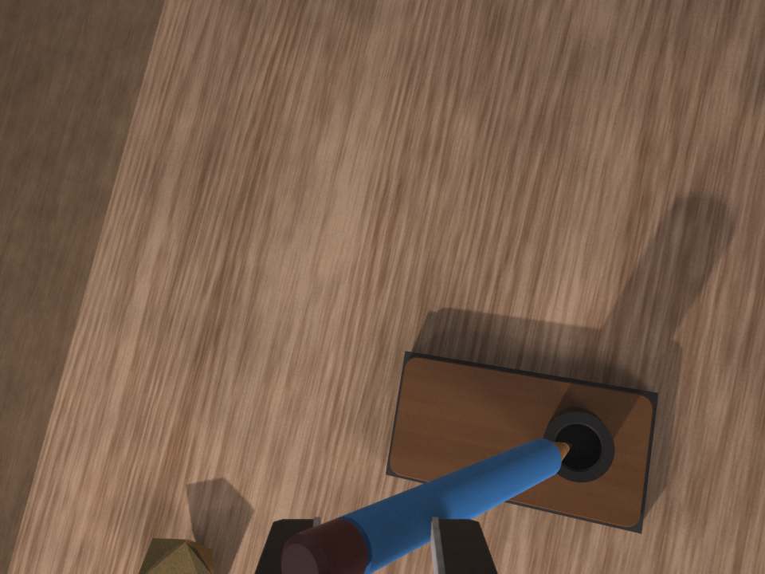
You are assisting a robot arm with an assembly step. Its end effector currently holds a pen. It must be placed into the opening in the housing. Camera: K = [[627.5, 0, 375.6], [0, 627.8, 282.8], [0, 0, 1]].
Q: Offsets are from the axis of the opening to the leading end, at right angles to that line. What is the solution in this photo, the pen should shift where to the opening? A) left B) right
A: B
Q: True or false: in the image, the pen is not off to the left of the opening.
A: False
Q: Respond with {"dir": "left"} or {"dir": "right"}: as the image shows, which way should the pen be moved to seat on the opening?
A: {"dir": "right"}
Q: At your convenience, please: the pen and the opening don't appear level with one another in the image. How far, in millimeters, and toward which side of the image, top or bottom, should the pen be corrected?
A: Toward the bottom, 2.3 mm
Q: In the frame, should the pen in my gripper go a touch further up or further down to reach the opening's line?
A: down
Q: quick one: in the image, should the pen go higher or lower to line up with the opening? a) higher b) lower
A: b
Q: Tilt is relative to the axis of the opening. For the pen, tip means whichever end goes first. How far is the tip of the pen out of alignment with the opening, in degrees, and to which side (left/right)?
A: 21 degrees, right
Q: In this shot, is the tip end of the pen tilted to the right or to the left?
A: It's tilted to the right.
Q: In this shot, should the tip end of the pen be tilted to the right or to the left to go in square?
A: It should be tilted to the left.
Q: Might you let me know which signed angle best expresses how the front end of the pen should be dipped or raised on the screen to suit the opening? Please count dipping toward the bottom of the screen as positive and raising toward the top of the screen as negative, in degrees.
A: +5°
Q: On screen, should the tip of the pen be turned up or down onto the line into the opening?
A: down
